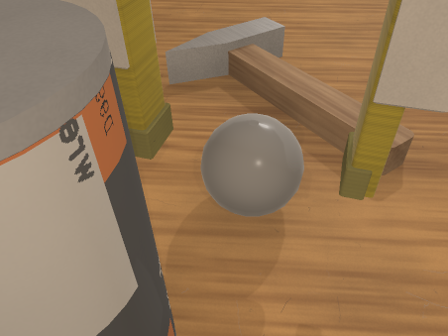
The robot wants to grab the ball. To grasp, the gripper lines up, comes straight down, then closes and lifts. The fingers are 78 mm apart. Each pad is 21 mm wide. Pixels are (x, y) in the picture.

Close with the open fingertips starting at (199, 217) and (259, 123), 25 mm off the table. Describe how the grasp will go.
It's held firmly, and lifts cleanly.
